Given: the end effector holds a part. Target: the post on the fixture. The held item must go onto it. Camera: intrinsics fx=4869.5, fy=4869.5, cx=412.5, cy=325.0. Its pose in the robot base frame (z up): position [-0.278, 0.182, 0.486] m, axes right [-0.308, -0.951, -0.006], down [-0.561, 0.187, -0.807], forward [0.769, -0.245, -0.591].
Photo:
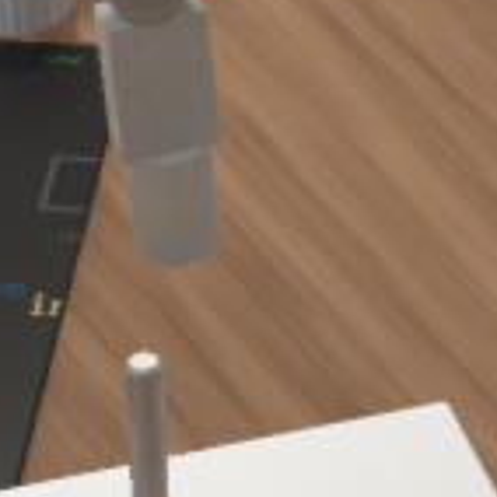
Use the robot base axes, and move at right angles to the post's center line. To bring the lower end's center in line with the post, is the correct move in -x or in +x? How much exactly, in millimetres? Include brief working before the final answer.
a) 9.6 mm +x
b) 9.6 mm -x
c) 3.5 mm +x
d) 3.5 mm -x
Move right ≈ -5.5 mm, along [-0.24, -0.97, 0.00]
Move away from the camera ≈ 2.2 mm, along [0.97, -0.24, 0.00]
x: -5.5 × -0.24 + 2.2 × 0.97 = 3.5 mm
So: c

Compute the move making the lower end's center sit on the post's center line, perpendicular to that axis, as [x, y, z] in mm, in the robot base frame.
[3.4, 4.8, 0.0]

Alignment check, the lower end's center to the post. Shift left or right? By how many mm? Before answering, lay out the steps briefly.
Lower end at [177, 241], post at [143, 360]
Gap along the axis ≈ 21.5 mm
Pushed straight on, it lands at [183, 368]
Its miss has a component of 39.3 px right
Scale that way ≈ 7.21 px/mm
Offset = 39.3 / 7.21 = 5.5 mm
So: Left, 5.5 mm

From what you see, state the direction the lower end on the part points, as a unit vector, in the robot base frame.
[0.00, -0.07, -1.00]

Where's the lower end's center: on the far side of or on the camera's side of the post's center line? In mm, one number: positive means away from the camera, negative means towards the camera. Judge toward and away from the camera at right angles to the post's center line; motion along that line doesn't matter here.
-2.2
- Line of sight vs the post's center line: 53°
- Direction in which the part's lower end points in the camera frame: [0.07, 0.79, 0.61]
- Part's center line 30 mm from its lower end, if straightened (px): [170, 56]
